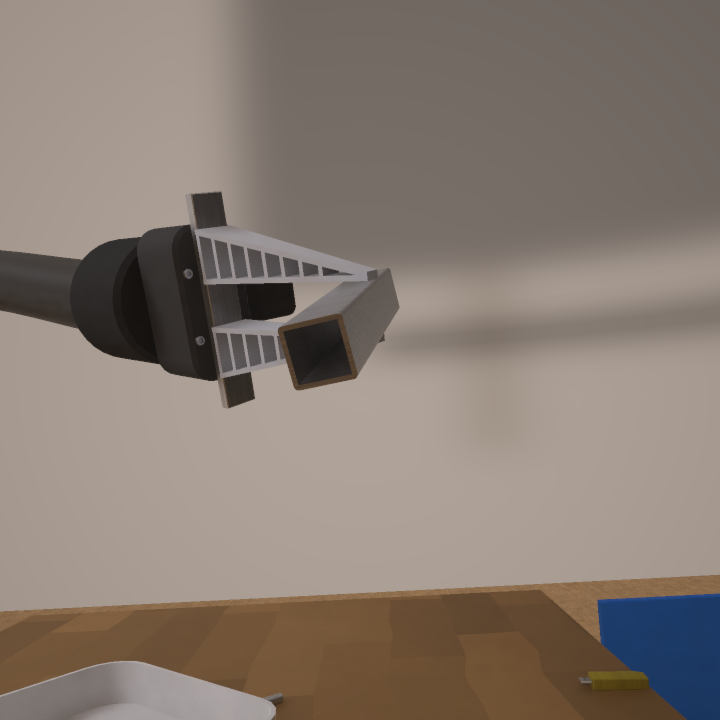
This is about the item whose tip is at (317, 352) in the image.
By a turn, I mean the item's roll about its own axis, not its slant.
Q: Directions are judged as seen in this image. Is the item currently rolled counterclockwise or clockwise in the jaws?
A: Counterclockwise
